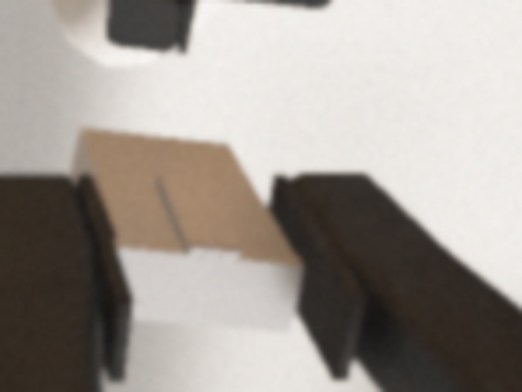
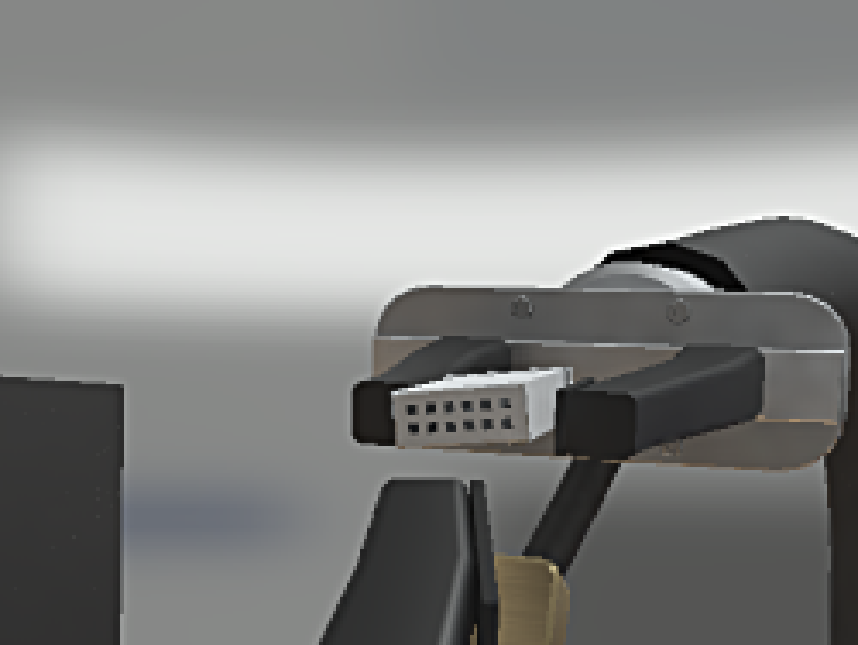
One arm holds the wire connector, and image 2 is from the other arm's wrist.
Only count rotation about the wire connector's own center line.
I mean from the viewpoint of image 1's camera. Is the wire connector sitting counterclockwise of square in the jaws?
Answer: no
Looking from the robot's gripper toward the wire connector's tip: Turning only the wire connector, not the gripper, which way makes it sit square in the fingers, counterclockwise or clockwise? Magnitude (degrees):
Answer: 6.9 degrees counterclockwise
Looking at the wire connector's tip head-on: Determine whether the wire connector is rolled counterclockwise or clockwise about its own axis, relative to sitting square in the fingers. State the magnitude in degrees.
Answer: 6.9 degrees counterclockwise
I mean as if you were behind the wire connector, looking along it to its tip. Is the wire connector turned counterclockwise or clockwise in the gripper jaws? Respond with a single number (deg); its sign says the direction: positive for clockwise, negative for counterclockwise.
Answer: +6.9
